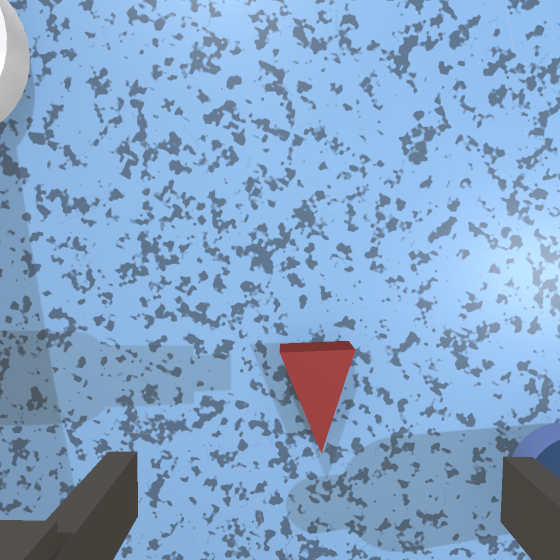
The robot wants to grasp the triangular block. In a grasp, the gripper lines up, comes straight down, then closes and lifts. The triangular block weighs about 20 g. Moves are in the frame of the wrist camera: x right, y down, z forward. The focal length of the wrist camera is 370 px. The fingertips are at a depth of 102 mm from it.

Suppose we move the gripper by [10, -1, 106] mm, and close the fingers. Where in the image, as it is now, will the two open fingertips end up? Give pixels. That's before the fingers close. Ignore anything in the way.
[229, 377] and [405, 379]

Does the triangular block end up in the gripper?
Yes.
